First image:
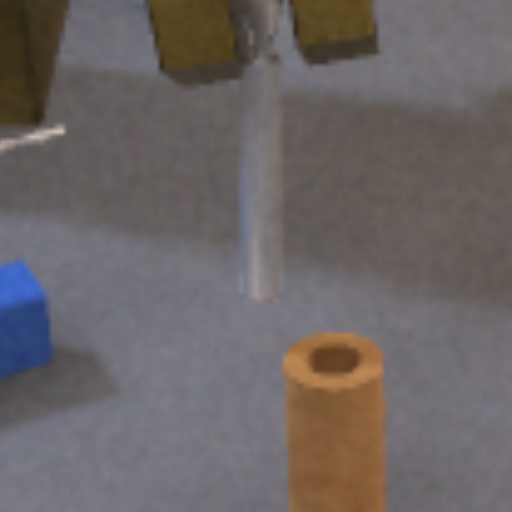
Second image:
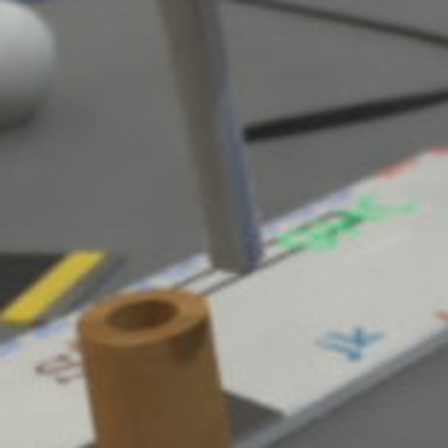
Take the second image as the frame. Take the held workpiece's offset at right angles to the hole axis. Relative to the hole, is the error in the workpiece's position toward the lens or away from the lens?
Toward the lens
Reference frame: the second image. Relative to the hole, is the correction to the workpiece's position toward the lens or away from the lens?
Away from the lens
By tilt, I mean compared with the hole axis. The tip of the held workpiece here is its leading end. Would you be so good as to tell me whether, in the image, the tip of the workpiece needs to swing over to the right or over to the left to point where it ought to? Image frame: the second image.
It needs to swing 2.3° over to the left.
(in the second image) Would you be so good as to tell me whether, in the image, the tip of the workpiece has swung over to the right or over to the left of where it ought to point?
It has swung 2.3° over to the right.
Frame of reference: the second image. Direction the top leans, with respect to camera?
Toward the camera.
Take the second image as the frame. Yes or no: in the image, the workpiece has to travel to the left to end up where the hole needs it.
Yes
